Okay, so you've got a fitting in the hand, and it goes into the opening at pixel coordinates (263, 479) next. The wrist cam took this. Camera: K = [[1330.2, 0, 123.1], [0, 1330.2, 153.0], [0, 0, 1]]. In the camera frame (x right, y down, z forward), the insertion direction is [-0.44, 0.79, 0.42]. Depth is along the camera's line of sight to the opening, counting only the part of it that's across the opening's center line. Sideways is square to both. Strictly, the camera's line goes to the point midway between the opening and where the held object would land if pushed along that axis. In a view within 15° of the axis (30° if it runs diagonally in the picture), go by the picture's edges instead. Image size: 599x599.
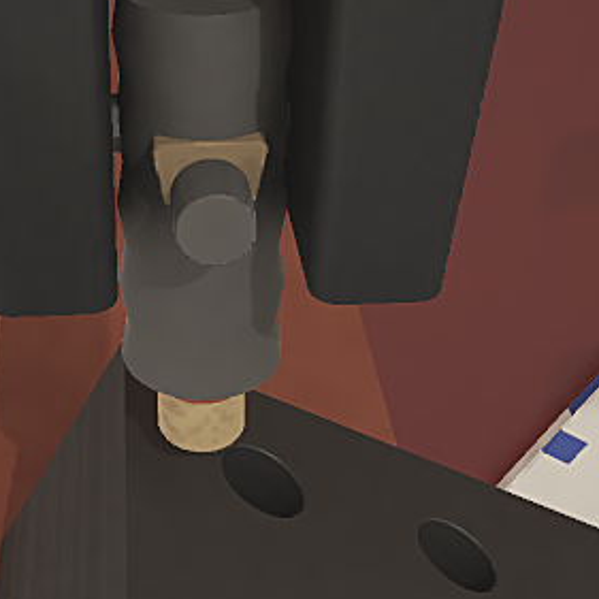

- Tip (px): (201, 424)
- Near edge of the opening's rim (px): (249, 502)
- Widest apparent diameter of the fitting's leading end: 86 px
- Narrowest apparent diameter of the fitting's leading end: 57 px
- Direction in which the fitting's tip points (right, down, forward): [0.03, 0.87, 0.49]
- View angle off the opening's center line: 57 degrees
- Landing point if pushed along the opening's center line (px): (175, 462)

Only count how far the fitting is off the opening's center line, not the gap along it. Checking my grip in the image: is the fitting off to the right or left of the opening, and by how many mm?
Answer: Left, 4.9 mm

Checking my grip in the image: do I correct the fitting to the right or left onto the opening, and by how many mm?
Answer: Right, 4.9 mm

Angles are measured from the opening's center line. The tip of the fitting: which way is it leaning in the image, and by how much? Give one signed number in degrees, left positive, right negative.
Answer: -24°

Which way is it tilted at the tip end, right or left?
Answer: right

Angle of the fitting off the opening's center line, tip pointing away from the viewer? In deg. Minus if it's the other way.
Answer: 14

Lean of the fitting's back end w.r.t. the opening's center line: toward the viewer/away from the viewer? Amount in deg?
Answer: 14 degrees toward

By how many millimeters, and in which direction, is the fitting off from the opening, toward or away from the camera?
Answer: 4.0 mm toward the camera
